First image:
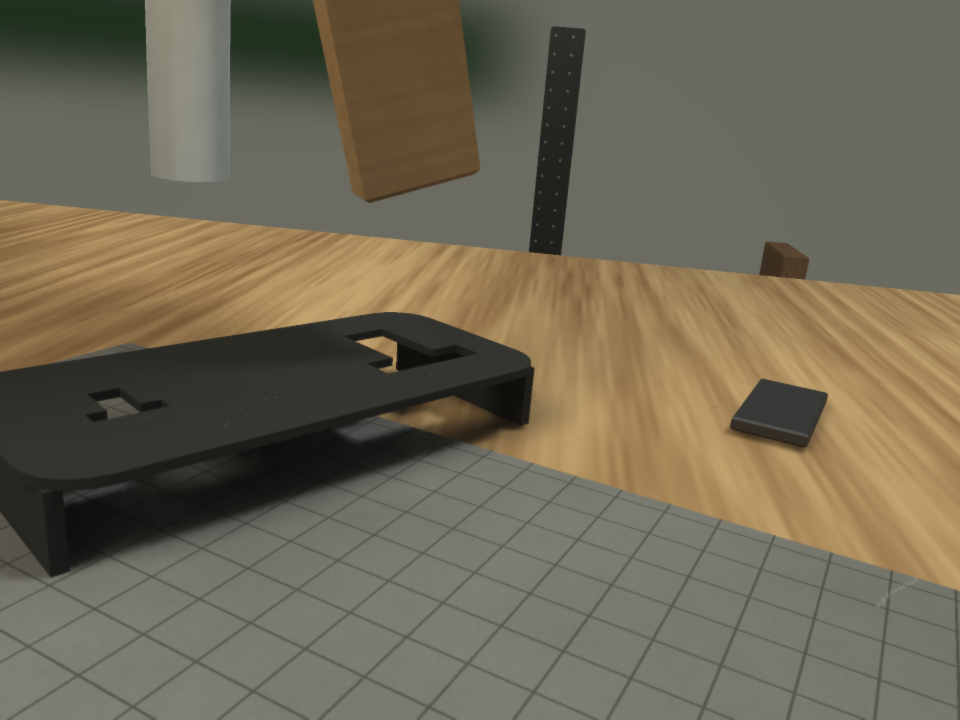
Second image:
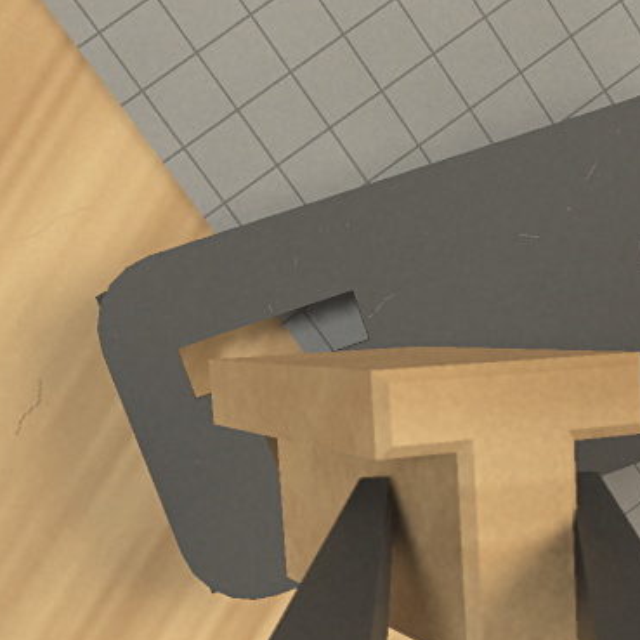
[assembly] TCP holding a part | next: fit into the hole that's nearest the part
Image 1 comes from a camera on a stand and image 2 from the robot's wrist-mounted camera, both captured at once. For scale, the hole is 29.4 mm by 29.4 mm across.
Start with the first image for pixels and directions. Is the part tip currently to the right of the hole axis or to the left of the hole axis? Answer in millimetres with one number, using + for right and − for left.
-1
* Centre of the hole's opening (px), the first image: (397, 346)
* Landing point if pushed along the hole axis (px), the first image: (392, 344)
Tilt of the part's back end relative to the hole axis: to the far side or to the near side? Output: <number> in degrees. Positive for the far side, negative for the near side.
-9.4
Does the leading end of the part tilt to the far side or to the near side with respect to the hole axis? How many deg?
Far side, 9.4°
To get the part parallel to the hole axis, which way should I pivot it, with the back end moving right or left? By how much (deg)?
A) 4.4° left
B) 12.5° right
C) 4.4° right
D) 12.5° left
B
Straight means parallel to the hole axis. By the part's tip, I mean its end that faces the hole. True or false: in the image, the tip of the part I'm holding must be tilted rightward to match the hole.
False
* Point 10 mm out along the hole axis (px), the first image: (399, 309)
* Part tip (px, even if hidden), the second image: (322, 462)
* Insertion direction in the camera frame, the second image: [-0.22, -0.19, 0.96]
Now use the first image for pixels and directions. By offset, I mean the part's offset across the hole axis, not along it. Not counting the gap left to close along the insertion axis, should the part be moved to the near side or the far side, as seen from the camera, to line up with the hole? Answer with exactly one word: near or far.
near
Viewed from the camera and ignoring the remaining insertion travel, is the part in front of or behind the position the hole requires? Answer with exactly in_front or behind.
behind
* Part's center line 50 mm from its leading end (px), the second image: (490, 503)
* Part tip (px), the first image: (400, 177)
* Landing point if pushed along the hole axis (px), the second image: (301, 418)
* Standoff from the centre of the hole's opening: 42 mm
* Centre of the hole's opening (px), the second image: (296, 405)
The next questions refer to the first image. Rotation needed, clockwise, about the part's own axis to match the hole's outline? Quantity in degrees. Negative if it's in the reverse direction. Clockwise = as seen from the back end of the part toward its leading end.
-16.4
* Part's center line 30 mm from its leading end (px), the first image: (377, 46)
